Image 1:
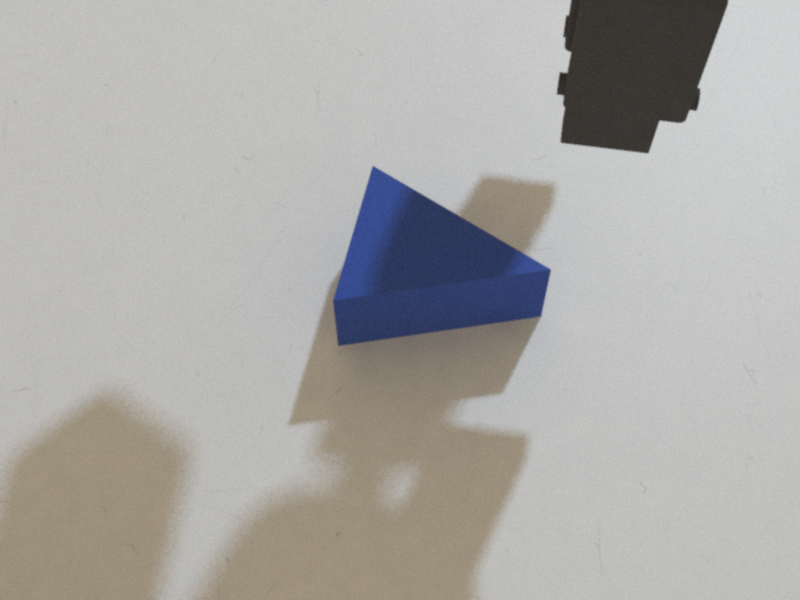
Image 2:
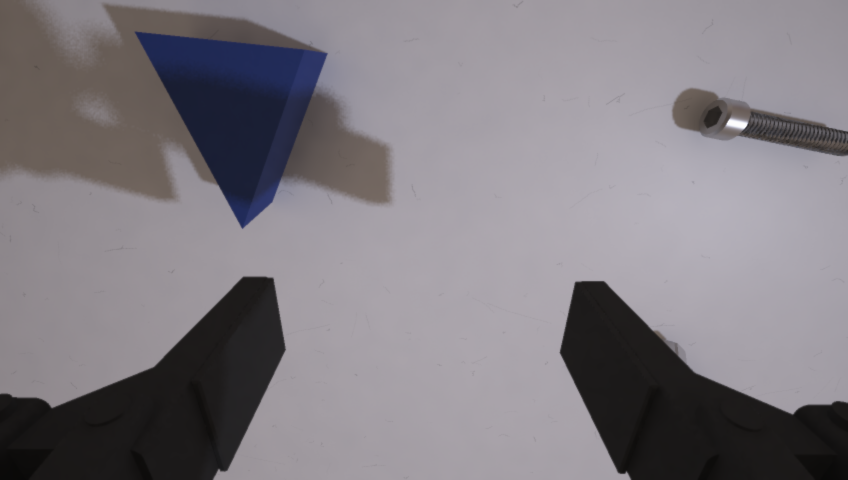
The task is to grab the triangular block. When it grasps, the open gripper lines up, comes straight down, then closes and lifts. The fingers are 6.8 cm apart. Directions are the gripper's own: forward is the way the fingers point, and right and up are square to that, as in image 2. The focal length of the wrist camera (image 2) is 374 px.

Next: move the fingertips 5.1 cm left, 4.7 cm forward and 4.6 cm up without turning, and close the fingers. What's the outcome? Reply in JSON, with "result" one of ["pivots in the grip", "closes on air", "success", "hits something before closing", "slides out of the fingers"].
{"result": "success"}

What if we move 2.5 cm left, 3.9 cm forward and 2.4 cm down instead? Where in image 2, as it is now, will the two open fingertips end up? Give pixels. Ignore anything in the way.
[256, 303] and [447, 305]

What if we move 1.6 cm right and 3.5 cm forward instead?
[368, 250] and [578, 253]

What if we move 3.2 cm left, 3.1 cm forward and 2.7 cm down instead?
[227, 325] and [427, 327]

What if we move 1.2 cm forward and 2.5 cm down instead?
[306, 359] and [536, 361]

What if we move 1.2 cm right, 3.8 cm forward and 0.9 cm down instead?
[357, 269] and [557, 272]
